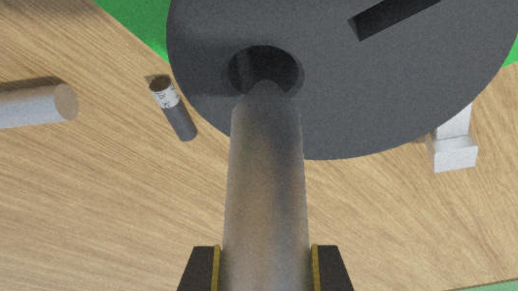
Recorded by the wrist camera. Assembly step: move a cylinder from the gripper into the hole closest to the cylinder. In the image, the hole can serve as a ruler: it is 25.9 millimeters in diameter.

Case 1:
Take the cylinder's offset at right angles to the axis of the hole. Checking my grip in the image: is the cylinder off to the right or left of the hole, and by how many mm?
Right, 1 mm

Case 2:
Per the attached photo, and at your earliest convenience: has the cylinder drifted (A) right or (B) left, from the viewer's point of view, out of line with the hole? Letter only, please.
A
